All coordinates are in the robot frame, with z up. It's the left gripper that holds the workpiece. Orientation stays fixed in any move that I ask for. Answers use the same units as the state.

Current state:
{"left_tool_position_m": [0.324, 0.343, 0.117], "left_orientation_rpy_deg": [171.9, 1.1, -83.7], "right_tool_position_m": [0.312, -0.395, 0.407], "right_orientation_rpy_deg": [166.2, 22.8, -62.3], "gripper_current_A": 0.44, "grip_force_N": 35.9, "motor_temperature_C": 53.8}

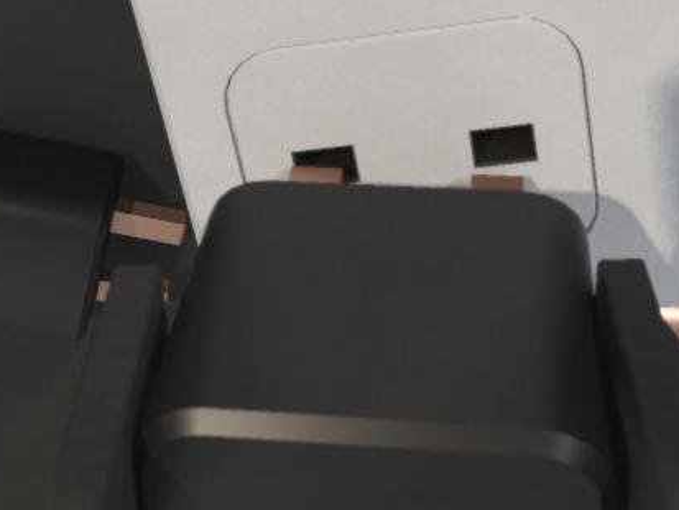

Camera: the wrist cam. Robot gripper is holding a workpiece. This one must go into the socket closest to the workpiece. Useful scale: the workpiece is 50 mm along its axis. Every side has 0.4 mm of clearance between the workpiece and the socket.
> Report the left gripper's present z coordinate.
0.117 m
